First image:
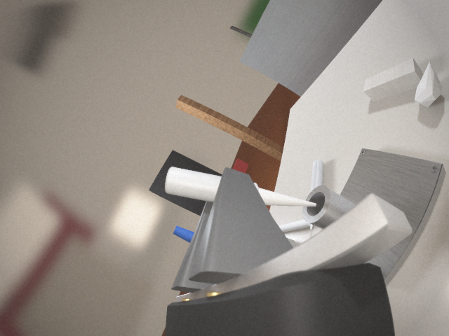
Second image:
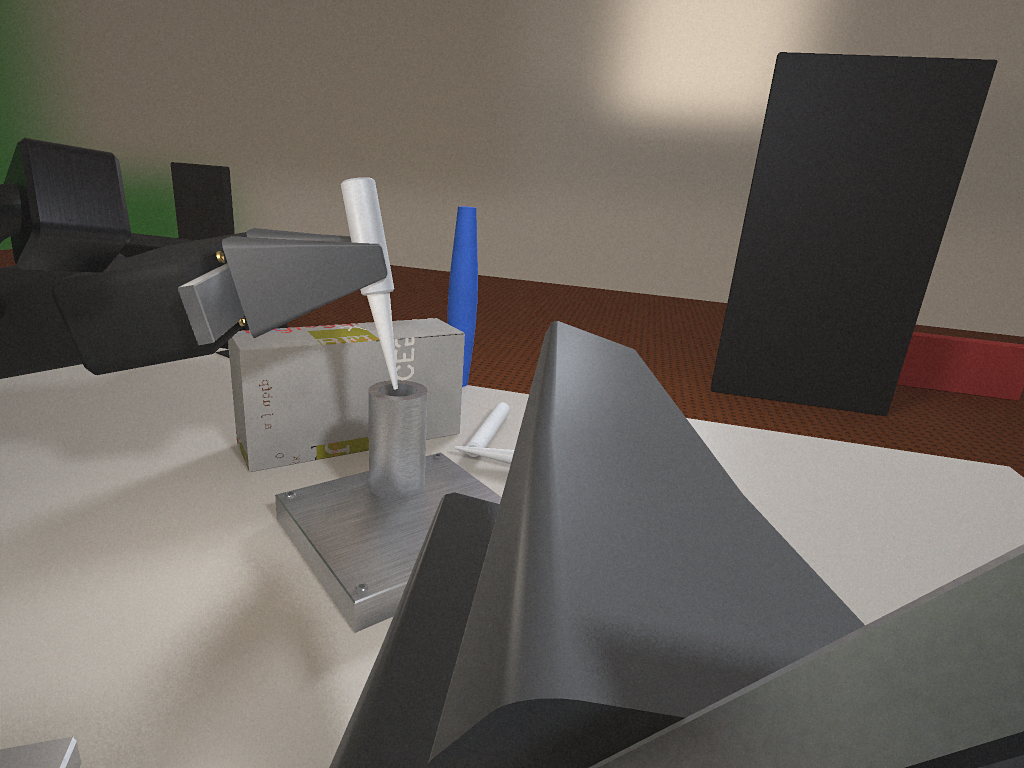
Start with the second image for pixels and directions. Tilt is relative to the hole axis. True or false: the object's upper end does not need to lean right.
false
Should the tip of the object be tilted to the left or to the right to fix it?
The tip should be tilted to the left.
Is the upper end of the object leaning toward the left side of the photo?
Yes
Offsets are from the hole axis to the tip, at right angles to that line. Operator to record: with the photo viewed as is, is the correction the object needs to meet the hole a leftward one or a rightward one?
Rightward
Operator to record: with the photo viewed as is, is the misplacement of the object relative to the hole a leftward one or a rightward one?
Leftward
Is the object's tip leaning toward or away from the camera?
It's leaning toward the camera.
